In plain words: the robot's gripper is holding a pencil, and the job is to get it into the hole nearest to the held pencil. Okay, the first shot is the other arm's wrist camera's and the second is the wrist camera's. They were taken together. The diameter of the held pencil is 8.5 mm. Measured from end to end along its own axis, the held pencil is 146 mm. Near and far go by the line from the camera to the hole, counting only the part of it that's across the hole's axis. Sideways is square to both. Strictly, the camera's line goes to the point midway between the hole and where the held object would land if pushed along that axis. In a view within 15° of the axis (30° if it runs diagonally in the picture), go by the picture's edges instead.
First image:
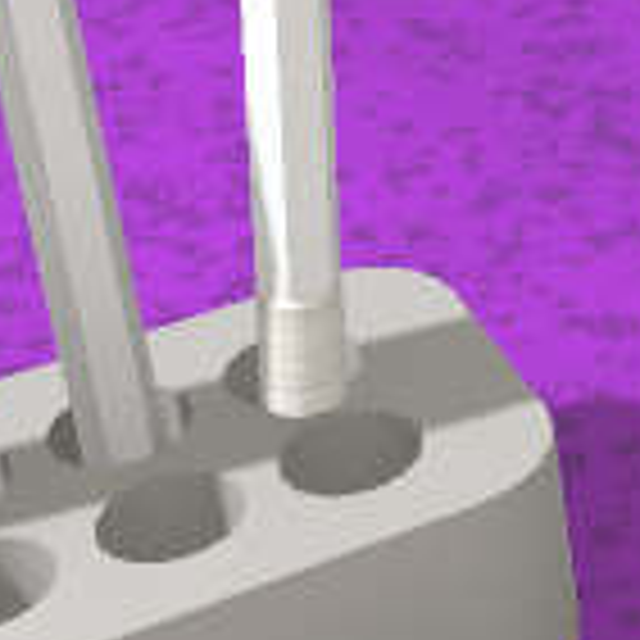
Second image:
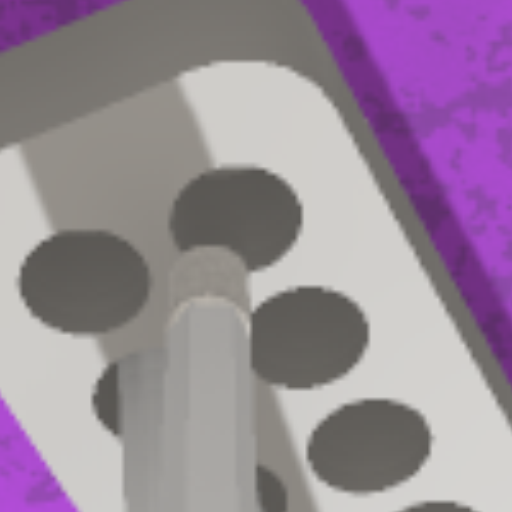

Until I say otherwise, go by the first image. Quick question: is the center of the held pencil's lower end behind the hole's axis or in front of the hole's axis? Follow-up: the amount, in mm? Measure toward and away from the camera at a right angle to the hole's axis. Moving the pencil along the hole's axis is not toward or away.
Behind, 4.1 mm
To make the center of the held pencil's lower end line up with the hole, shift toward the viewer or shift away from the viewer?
Toward
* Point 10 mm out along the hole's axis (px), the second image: (243, 266)
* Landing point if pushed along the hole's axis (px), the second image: (206, 254)
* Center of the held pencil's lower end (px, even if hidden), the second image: (209, 275)
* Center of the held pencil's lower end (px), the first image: (304, 403)
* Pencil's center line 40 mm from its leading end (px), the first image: (288, 49)
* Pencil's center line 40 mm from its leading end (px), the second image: (208, 458)
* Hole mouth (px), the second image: (236, 220)
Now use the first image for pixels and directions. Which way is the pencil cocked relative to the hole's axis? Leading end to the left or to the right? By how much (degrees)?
Left, 6°
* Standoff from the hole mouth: 4.4 mm
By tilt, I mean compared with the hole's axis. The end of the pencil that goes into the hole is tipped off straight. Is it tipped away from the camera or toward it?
toward
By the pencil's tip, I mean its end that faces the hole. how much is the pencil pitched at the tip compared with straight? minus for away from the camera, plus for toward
+3°
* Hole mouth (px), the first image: (351, 452)
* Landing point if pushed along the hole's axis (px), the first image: (310, 437)
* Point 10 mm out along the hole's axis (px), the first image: (336, 372)
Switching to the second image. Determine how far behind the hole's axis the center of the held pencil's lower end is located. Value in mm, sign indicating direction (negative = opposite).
4.0
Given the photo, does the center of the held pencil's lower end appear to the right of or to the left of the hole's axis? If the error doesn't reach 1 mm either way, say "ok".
Left
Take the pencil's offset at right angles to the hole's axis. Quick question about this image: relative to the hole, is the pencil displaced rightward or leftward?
It's displaced leftward.
